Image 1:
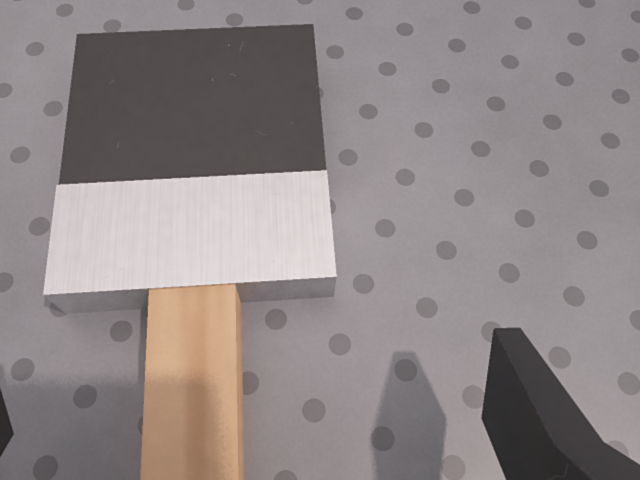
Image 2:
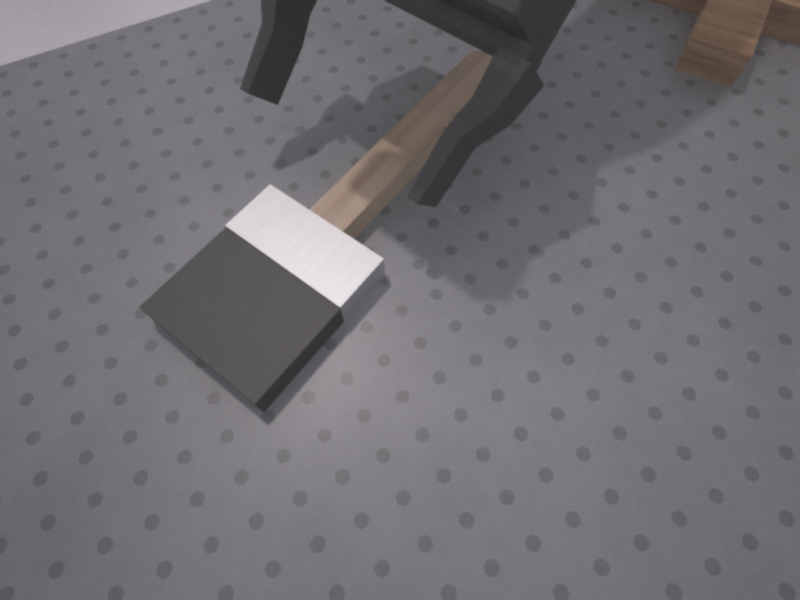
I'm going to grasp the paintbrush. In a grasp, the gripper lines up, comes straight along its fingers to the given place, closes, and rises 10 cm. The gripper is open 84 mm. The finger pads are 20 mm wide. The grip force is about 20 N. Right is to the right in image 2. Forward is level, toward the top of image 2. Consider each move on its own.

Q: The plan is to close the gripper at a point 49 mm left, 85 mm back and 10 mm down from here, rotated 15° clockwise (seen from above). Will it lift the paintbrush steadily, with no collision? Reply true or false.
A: false

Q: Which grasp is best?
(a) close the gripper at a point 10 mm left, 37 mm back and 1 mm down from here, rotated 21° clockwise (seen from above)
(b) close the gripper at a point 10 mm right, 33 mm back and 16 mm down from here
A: (b)

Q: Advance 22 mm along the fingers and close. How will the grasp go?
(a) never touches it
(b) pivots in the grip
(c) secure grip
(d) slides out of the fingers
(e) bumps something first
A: c

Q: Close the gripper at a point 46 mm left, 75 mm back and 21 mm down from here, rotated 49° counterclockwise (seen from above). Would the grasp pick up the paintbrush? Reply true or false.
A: false

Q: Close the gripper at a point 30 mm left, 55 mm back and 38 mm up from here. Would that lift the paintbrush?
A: No

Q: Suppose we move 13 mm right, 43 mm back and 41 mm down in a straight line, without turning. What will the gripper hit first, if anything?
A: The table

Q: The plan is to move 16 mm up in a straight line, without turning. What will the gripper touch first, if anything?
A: Nothing

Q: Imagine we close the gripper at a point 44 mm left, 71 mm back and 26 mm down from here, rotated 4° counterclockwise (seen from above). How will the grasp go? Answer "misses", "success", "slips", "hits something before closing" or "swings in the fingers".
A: hits something before closing

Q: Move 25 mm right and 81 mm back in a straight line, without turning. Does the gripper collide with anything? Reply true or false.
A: false

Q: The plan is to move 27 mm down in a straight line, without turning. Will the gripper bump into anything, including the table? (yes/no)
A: yes
